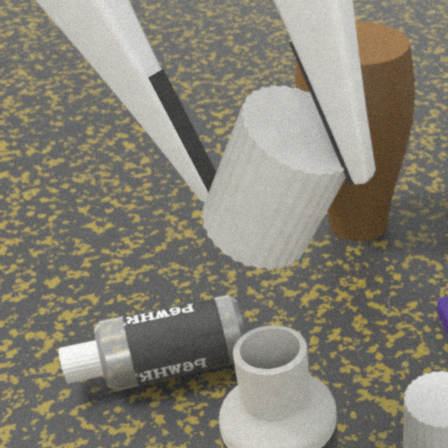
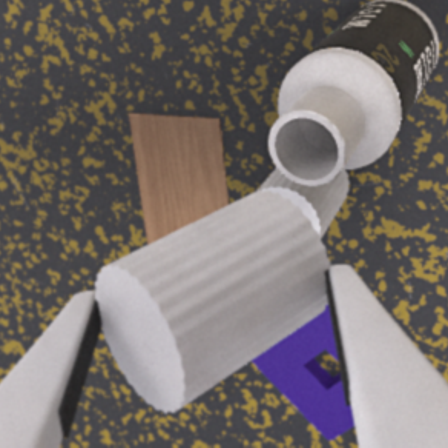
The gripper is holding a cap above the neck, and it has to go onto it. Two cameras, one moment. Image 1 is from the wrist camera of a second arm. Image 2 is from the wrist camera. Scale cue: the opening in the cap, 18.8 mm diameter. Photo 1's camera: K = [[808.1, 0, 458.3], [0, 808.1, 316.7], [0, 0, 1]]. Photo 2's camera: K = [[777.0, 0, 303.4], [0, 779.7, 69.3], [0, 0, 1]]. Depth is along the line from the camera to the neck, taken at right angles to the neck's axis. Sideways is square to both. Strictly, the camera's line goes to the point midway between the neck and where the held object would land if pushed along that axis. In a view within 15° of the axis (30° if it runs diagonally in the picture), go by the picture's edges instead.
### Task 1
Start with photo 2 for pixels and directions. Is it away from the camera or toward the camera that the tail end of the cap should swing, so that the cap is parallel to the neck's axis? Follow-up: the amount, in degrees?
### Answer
toward, 17°

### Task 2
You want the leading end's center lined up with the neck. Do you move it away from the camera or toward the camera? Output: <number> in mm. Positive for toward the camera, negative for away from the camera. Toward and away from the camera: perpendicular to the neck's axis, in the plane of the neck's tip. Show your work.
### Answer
Photo 2: leading end at (283, 253), neck at (306, 149)
Photo 1: leading end at (256, 226), neck at (270, 348)
Let g be the gap along the axis, d the offset away from photo 2's camera, and s the offset to the right in photo 2
s ≈ 8.3 mm
In photo 2 it looks 16.5 mm out along the axis: 0.5 g + 0.86 d - 0.04 s = 16.5
In photo 1 it looks 27.1 mm out along the axis: 0.74 g + 0.18 d + 0.65 s = 27.1
Solving: g = 28.6 mm, d = 2.9 mm
Final answer: 2.9

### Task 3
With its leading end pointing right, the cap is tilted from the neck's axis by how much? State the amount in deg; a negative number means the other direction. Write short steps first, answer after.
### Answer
Leading end at (283, 253)
30 mm back along its center line: (137, 338)
If it were straight, that would be at (209, 364)
The difference has a component of 73.2 px left
At about 6.96 px/mm, that's 73.2 / 6.96 = 10.5 mm
Its tail end leans asin(10.5 / 30) = 20° that way, so its leading end points right
Final answer: 20

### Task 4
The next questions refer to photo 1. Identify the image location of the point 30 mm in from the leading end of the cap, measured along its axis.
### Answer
(301, 129)

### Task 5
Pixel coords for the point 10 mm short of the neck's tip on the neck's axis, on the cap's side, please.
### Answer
(265, 316)

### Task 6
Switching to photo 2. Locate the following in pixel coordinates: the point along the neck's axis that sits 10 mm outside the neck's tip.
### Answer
(289, 169)

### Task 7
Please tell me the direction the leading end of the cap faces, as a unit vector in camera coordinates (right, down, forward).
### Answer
[0.71, -0.27, 0.65]

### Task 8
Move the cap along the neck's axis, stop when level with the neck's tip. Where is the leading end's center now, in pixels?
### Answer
(331, 182)

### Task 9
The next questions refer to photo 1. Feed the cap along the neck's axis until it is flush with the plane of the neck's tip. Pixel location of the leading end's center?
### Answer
(268, 324)
